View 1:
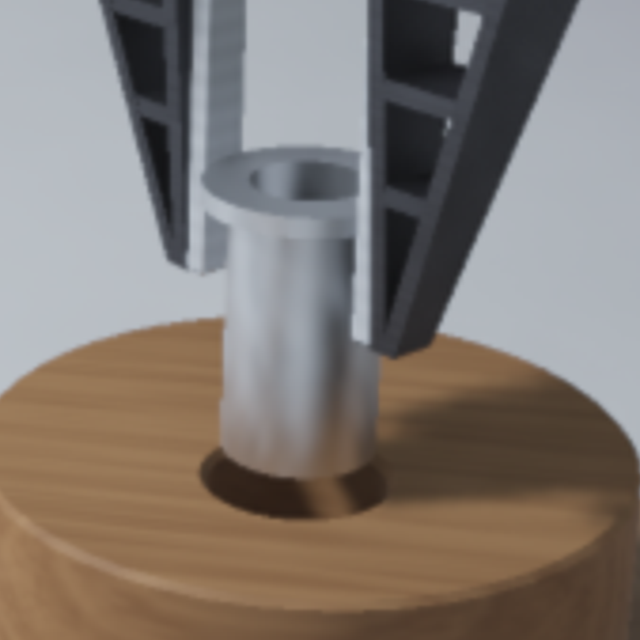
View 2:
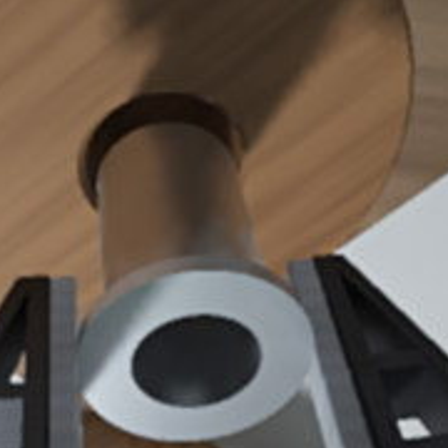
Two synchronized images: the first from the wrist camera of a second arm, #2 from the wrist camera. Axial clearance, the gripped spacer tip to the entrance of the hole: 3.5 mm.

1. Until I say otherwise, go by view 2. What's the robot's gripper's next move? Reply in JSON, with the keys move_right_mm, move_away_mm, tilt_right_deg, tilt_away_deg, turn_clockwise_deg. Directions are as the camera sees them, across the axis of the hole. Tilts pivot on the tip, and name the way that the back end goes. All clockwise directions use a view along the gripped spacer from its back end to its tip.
{"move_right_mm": 0.0, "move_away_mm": 0.0, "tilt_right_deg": 0, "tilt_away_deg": 0, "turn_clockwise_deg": 0}
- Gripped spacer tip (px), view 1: [298, 443]
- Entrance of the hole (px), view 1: [297, 475]
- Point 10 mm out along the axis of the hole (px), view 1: [300, 384]
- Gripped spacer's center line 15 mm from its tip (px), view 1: [304, 304]
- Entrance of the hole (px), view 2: [164, 165]
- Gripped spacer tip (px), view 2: [167, 183]
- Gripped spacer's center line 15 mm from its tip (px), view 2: [181, 269]
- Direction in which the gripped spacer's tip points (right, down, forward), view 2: [-0.04, -0.56, 0.83]
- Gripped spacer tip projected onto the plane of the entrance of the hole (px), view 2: [164, 165]
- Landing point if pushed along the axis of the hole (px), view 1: [297, 475]
